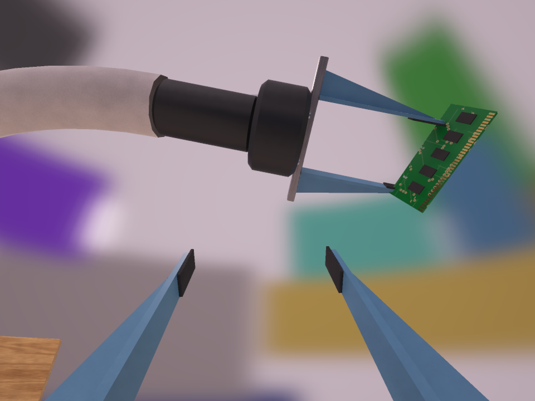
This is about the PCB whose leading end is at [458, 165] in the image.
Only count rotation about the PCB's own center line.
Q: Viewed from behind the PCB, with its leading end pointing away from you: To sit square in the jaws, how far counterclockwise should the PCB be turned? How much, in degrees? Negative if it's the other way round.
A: -19
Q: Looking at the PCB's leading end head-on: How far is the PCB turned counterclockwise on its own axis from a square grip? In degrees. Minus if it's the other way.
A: -19
